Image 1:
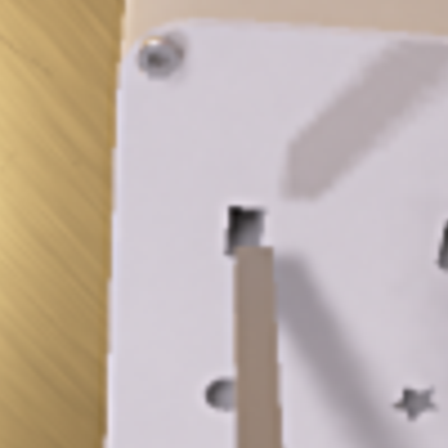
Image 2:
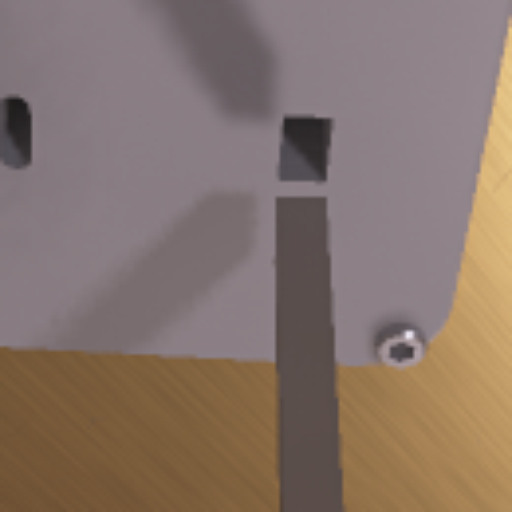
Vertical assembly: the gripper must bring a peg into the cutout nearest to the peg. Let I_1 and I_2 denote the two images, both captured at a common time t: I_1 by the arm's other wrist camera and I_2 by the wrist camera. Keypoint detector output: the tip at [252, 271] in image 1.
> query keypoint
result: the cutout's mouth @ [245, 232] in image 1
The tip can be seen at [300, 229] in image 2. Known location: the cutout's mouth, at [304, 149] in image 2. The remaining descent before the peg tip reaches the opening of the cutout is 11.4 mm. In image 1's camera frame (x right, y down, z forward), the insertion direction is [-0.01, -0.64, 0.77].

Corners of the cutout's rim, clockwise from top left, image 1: [229, 206], [266, 208], [260, 258], [224, 256]
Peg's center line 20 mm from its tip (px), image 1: [255, 370]
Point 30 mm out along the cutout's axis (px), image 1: [253, 367]
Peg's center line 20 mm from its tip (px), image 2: [305, 363]
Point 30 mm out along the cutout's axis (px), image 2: [307, 348]
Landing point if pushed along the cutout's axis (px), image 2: [299, 160]
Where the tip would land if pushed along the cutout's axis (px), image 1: [249, 224]
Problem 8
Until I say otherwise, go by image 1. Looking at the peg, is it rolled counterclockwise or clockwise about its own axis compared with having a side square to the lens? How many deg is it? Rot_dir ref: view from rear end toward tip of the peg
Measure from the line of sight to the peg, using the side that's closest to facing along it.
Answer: 4.1° clockwise
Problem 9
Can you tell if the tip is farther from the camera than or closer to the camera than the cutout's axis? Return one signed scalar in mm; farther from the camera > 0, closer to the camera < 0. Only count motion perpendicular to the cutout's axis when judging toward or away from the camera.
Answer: -1
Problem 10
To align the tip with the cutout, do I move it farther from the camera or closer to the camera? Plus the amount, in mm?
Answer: 1 mm farther
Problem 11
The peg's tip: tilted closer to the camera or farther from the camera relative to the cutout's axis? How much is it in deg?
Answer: 2.2° closer
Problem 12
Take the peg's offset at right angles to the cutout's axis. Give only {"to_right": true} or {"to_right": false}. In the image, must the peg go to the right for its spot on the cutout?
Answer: {"to_right": false}
